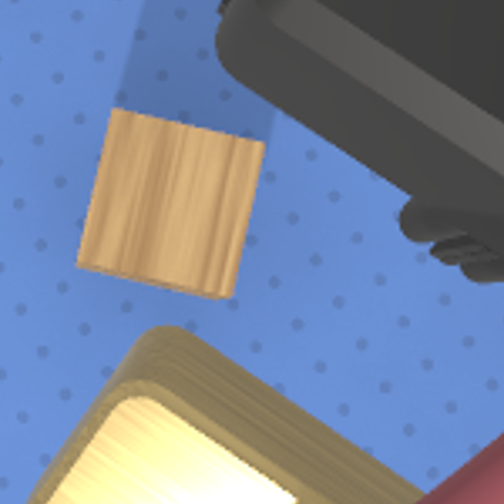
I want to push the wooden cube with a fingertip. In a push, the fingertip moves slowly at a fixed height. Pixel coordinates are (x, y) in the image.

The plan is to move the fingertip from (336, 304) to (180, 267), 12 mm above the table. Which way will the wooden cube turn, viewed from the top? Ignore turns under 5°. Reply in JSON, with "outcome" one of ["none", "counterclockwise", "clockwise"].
{"outcome": "clockwise"}
